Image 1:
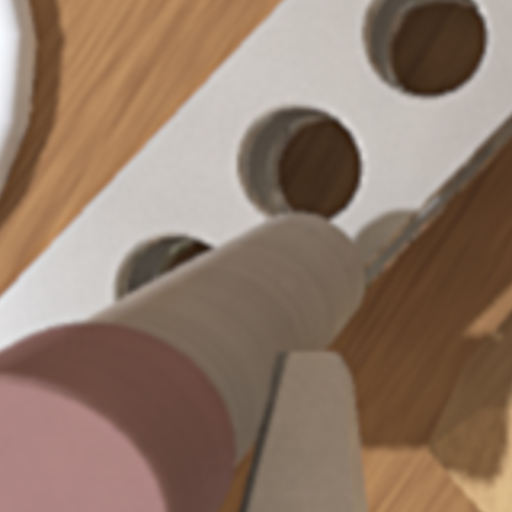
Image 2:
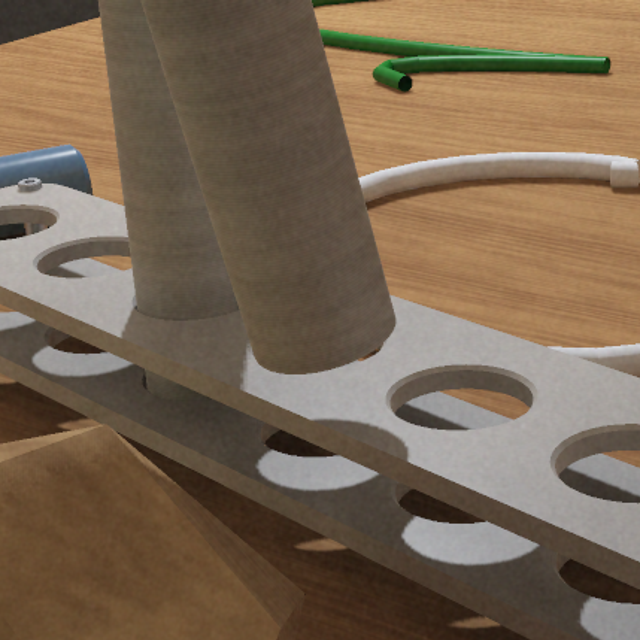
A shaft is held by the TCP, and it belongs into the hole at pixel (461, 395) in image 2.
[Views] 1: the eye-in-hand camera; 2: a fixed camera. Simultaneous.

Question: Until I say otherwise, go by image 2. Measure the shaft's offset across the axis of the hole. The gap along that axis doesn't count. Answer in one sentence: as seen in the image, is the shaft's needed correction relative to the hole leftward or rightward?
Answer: Its needed correction is rightward.
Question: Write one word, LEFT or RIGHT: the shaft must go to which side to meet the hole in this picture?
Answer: RIGHT
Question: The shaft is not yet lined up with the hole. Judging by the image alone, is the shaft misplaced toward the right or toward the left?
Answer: Toward the left
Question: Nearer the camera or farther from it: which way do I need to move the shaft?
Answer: Farther from it.
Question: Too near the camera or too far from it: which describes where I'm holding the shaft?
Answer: Too near the camera.
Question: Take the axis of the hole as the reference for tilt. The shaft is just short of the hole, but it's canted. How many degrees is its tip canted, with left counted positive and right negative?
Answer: -10°
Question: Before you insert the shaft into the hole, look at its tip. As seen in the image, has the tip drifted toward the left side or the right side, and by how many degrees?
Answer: The right side, 10 degrees
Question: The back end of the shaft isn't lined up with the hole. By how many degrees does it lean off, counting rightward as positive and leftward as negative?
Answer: -10°
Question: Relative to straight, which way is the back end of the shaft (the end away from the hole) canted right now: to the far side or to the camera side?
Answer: Camera side
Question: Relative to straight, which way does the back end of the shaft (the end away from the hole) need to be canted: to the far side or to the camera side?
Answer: Far side
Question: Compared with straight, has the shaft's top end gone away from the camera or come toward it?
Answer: Toward
